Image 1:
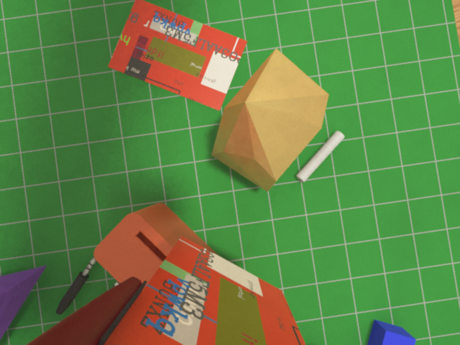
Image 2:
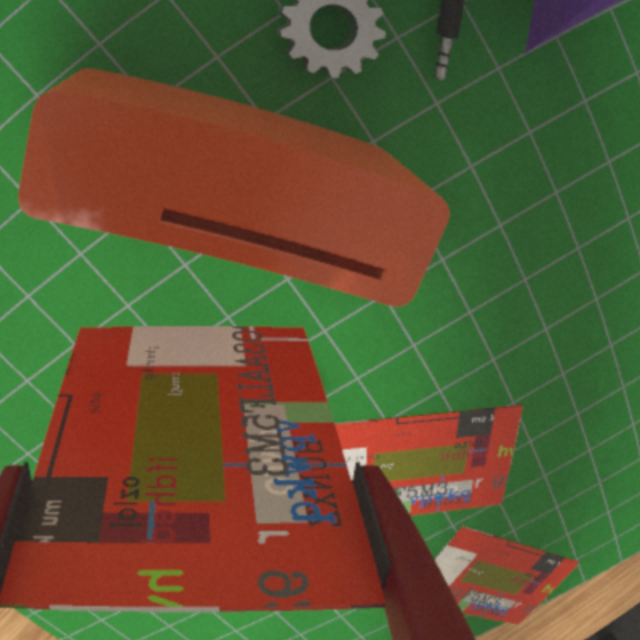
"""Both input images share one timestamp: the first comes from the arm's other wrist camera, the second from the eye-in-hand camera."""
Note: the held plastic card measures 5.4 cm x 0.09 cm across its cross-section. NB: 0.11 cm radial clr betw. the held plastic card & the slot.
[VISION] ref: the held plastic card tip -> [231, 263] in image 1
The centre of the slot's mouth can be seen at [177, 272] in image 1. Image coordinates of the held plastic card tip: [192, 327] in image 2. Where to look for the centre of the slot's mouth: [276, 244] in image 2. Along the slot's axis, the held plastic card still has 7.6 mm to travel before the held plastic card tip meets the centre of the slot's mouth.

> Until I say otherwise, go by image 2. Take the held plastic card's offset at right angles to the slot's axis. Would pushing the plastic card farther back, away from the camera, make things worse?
Yes
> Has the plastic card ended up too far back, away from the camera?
Yes
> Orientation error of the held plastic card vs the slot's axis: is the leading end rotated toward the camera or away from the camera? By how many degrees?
Away, 1.5°
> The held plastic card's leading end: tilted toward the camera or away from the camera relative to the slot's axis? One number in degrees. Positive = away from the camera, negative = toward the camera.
1.5
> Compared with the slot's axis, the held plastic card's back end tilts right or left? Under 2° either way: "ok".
ok
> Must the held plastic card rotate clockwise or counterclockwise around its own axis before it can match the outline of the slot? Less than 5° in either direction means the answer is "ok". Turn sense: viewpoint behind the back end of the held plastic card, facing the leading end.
Clockwise
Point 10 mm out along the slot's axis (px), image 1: [173, 280]
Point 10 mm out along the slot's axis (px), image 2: [282, 259]
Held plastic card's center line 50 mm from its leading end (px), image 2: [192, 452]
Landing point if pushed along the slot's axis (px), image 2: [191, 313]
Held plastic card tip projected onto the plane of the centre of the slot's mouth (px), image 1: [231, 258]
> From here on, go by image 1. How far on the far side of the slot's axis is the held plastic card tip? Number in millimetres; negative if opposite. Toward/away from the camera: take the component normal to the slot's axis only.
-13.3
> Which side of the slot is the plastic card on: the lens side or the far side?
the lens side
